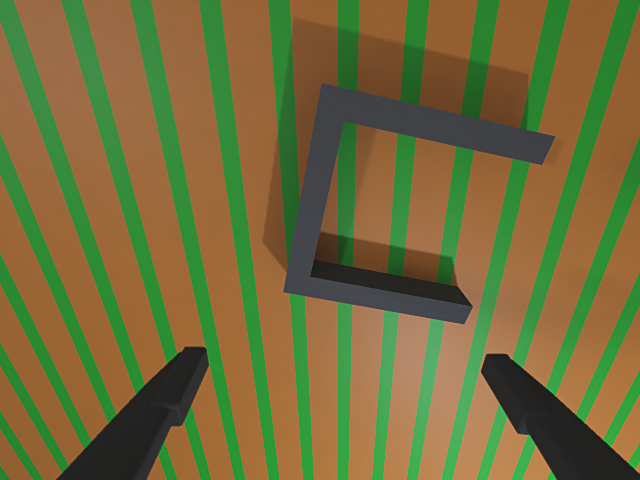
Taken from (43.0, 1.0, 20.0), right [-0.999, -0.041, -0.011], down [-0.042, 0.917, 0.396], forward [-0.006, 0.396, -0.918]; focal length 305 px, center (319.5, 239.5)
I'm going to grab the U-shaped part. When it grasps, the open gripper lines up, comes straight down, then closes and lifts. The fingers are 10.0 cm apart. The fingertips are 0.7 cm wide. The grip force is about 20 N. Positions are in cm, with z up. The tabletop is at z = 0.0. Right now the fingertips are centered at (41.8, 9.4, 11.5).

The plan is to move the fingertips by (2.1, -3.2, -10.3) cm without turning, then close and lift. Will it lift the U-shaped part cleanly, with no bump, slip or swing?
Yes.

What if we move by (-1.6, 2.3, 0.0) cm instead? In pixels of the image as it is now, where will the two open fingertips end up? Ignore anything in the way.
(254, 402) and (507, 408)

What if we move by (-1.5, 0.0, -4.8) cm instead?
(271, 287) and (467, 292)

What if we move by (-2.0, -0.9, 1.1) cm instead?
(255, 363) and (565, 370)

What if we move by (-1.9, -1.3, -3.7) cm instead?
(275, 275) and (493, 280)
